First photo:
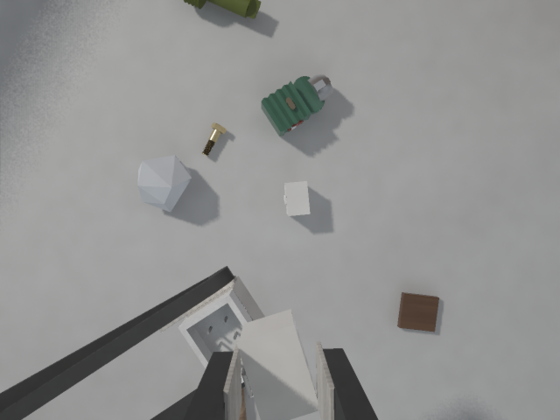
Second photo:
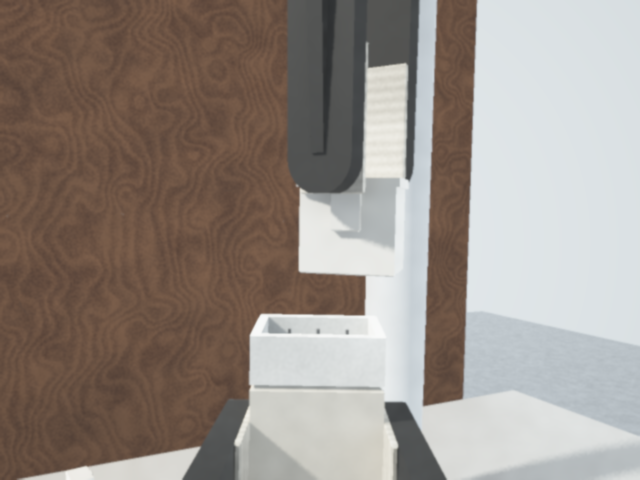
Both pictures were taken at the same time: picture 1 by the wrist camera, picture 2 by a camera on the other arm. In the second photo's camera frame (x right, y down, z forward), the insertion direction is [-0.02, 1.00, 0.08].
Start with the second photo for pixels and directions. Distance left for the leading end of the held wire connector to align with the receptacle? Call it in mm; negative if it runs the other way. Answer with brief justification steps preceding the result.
Leading end at (352, 271), receptacle at (318, 325)
Gap along the axis ≈ 9.3 mm
Pushed straight in, it lands at (351, 311)
Its miss has a component of 33.0 px right
Scale that way ≈ 4.63 px/mm
Offset = 33.0 / 4.63 = 7.1 mm
=> 7.1
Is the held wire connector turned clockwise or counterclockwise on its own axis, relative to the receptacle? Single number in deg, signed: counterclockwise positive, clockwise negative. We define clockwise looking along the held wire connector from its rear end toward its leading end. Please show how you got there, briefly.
Across its leading end, its midline runs from (308, 268) to (398, 273)
Matched to the receptacle, that would run from (306, 270) to (398, 271)
So it's rolled about 16° clockwise
=> -16
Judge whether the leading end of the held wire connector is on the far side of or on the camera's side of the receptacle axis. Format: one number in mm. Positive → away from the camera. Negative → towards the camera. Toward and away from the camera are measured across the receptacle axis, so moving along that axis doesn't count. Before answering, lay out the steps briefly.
The second photo: leading end at (352, 271), receptacle at (318, 325)
The first photo: leading end at (278, 350), receptacle at (226, 345)
Let g be the gap along the axis, d the offset away from the second photo's camera, and s the offset to the right in the second photo
s ≈ 7.1 mm
In the second photo it looks 12.3 mm out along the axis: 0.97 g + 0.23 d - 0.01 s = 12.3
In the first photo it looks -3.4 mm out along the axis: 0.31 g - 0.73 d + 0.61 s = -3.4
Solving: g = 9.3 mm, d = 14.5 mm
=> 14.5
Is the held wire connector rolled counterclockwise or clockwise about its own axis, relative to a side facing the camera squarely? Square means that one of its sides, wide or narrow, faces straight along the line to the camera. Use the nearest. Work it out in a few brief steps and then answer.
Across its leading end, its midline runs from (308, 268) to (398, 273)
Square to the camera, that would run from (306, 270) to (399, 272)
So it's rolled about 12° clockwise
=> clockwise
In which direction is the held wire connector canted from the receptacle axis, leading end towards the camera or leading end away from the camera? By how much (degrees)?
1° towards
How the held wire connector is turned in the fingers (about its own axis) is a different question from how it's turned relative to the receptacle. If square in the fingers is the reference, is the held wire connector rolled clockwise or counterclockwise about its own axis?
counterclockwise
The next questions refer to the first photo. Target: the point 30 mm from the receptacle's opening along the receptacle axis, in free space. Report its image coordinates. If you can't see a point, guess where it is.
(213, 382)
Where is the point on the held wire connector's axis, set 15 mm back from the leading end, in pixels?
(278, 368)
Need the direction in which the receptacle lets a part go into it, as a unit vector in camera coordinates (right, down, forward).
[-0.01, -0.03, 1.00]
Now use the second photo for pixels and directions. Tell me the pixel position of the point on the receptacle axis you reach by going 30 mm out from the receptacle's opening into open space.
(321, 176)
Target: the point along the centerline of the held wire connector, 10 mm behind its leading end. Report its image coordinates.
(353, 227)
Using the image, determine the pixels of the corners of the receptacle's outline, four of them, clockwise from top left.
(268, 316), (368, 317), (375, 335), (260, 333)
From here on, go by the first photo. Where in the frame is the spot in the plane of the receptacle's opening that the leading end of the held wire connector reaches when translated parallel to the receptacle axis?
(278, 340)
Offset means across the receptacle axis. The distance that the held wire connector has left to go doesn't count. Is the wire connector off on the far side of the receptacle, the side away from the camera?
No
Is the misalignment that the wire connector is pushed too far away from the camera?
No
